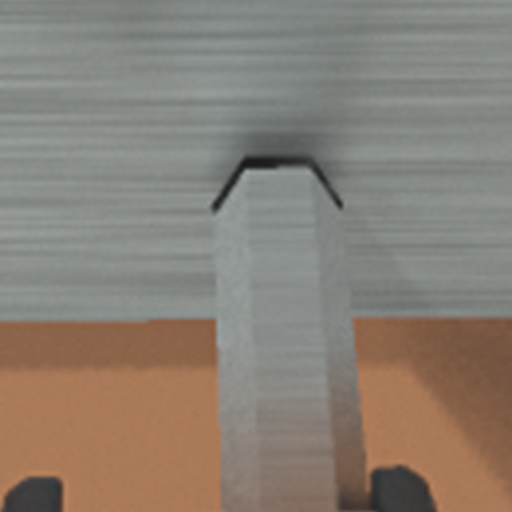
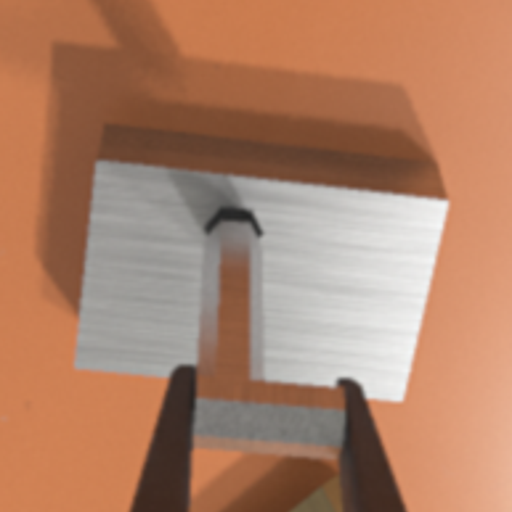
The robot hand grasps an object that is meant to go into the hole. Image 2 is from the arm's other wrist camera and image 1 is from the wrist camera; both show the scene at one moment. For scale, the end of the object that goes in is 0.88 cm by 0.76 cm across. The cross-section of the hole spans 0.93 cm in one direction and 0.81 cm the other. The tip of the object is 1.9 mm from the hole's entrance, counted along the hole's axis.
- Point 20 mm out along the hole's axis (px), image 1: [288, 379]
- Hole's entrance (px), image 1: [277, 205]
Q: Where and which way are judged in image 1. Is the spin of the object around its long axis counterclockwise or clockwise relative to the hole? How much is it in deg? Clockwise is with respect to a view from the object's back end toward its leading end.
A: Counterclockwise, 1 degree
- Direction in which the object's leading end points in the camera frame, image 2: [-0.04, -0.40, 0.92]
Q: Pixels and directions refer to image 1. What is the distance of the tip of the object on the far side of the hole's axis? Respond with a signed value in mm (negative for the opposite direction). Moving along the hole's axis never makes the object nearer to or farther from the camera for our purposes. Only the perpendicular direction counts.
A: -0.8
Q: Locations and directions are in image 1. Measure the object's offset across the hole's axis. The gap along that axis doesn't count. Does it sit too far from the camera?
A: No.
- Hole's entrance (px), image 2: [233, 230]
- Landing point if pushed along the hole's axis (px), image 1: [277, 196]
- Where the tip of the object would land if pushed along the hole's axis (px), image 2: [232, 235]
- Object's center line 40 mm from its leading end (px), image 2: [229, 418]
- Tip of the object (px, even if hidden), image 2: [232, 241]
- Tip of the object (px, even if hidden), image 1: [278, 211]
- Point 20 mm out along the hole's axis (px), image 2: [232, 308]
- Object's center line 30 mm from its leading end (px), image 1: [294, 489]
